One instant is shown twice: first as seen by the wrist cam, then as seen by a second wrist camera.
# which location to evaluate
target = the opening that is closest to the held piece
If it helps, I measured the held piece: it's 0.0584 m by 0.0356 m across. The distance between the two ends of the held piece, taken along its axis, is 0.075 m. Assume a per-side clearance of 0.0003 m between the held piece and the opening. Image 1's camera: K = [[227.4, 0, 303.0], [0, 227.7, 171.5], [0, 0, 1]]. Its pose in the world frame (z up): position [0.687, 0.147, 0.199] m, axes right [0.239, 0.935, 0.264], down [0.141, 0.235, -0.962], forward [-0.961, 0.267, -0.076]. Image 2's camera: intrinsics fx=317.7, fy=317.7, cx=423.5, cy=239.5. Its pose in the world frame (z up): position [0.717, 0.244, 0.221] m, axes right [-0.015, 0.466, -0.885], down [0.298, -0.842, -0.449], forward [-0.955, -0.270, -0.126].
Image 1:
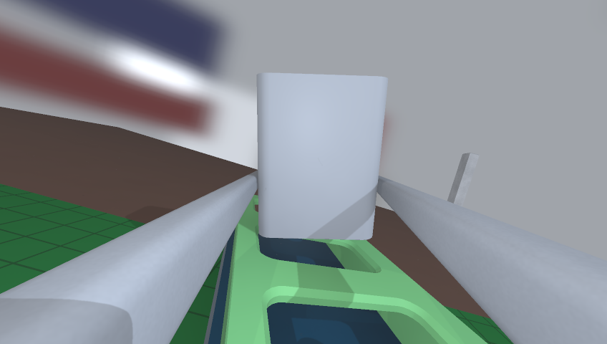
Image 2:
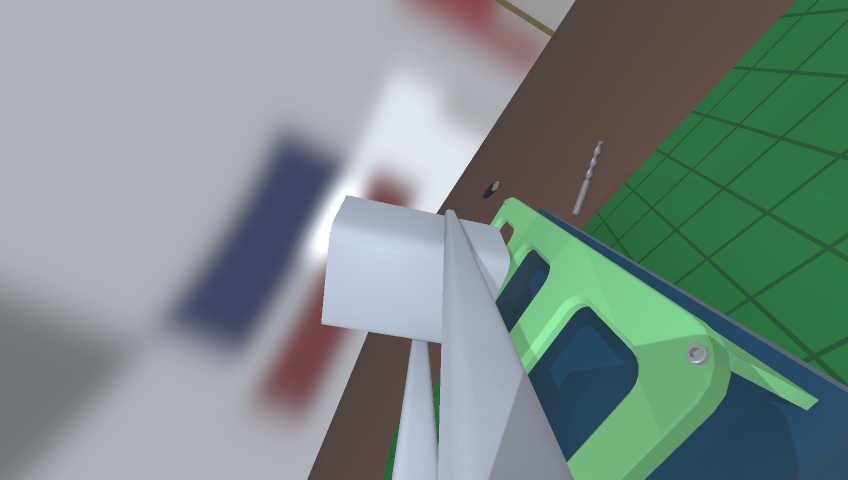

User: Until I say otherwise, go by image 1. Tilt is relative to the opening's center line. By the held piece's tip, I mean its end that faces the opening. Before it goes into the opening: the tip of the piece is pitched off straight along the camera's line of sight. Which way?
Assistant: Away from the lens

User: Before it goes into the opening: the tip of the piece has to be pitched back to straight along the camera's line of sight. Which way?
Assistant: Toward the lens

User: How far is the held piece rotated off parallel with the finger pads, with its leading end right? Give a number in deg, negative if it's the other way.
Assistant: 0.0

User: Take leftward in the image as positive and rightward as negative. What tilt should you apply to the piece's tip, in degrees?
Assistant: 12.2°

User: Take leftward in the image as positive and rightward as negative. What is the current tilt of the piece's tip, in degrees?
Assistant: -12.2°

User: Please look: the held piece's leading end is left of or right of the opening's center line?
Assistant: left

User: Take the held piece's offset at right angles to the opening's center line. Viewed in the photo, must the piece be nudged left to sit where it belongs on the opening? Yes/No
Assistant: No

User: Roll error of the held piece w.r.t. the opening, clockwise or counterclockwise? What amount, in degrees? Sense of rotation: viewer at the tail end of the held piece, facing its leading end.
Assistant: 12.8 deg clockwise

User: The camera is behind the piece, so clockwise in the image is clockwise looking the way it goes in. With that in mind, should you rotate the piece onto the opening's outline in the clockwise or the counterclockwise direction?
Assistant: Rotate it in the counterclockwise direction.

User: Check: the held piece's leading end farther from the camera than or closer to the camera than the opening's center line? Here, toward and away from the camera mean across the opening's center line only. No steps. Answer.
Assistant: farther

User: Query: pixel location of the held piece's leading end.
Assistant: [314, 223]

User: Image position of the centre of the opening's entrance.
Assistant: [315, 245]

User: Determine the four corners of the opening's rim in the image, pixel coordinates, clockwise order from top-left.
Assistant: [258, 223], [350, 239], [382, 272], [262, 255]

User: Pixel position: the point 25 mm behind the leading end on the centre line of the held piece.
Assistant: [316, 180]

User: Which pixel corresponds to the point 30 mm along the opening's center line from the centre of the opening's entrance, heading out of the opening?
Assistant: [331, 191]

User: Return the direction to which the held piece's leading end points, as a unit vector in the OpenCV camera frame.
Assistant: [-0.03, 0.98, 0.21]

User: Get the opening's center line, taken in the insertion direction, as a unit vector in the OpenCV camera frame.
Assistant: [-0.26, 0.96, 0.08]

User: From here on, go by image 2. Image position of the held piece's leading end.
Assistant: [483, 287]

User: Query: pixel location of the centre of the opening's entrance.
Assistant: [502, 304]

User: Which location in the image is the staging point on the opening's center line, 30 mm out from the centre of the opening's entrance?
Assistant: [447, 277]

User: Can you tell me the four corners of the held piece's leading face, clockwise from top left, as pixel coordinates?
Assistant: [496, 221], [512, 262], [470, 353], [463, 305]

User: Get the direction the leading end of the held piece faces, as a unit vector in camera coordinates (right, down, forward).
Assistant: [0.97, 0.19, 0.12]

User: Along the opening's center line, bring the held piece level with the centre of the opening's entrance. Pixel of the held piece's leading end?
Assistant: [497, 294]

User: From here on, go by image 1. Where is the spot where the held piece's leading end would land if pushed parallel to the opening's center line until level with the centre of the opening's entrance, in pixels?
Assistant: [310, 237]

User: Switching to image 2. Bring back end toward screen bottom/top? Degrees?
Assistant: Toward screen top, 15.5°

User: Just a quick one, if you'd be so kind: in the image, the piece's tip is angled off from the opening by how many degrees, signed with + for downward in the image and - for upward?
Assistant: -15.5°
